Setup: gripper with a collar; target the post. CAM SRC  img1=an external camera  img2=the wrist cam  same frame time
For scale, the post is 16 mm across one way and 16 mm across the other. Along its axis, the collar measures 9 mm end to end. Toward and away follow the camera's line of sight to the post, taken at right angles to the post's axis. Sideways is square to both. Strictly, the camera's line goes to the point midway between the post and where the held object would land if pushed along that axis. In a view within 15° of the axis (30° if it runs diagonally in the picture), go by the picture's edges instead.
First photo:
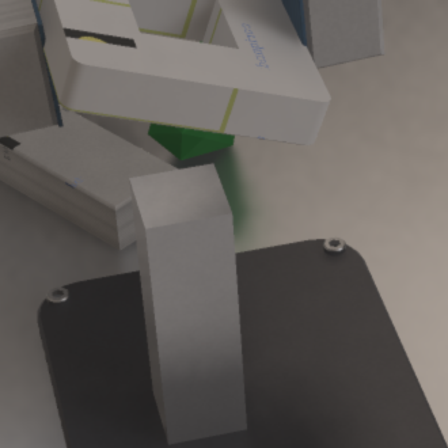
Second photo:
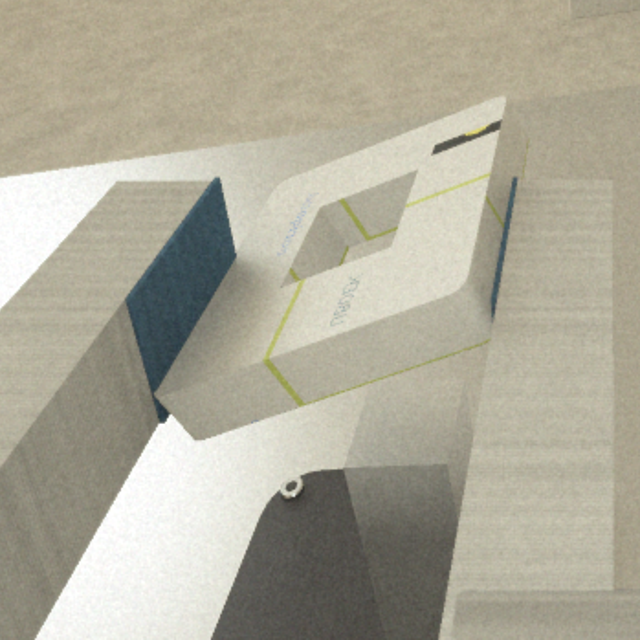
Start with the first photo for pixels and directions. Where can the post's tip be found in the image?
(180, 195)
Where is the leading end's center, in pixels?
(165, 59)
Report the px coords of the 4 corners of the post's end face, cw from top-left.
(129, 178), (213, 163), (232, 213), (145, 228)
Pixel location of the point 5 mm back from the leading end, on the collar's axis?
(173, 34)
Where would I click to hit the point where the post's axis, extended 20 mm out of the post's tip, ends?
(171, 103)
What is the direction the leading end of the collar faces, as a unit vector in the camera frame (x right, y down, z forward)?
[-0.30, 0.76, 0.58]
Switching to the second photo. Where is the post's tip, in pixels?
(407, 420)
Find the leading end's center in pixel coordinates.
(383, 269)
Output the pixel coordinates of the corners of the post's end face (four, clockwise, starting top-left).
(371, 381), (464, 377), (447, 463), (343, 467)
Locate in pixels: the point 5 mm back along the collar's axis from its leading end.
(366, 244)
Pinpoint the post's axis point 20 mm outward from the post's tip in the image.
(388, 325)
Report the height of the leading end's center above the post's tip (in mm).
30 mm
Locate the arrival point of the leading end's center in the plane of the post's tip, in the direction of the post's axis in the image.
(411, 414)
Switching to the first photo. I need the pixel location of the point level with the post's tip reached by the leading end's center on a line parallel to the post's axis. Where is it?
(178, 199)
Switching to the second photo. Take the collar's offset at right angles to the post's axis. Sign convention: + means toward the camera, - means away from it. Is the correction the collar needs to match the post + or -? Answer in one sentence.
The correction is +.
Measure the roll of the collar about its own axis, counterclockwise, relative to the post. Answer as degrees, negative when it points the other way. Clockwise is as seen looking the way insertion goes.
0
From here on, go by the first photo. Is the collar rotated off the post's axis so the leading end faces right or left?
Left
